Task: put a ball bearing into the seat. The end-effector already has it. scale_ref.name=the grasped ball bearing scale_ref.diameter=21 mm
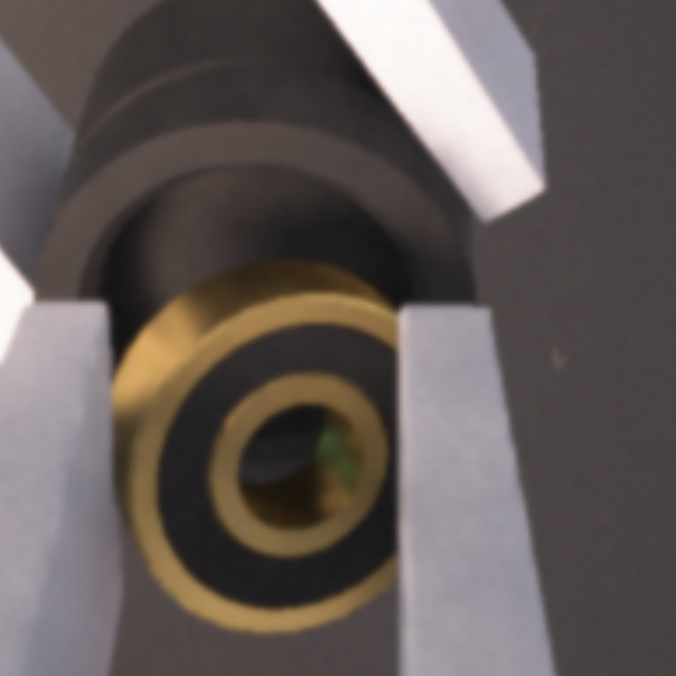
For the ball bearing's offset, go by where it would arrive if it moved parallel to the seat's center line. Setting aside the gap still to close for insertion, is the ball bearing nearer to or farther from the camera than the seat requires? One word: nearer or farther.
farther
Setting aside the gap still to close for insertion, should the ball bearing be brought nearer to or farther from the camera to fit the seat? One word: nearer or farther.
nearer
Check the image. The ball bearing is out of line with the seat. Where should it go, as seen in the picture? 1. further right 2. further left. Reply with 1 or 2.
2
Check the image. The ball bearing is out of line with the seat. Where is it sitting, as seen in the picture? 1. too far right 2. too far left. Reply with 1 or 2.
1
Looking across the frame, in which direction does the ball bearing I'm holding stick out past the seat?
To the right.
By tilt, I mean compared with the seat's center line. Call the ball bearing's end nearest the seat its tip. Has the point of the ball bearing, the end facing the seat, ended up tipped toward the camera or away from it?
Away from it
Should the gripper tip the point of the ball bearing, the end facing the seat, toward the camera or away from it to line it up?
Toward the camera
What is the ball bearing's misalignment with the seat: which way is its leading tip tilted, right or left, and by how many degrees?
Left, 19.4 degrees
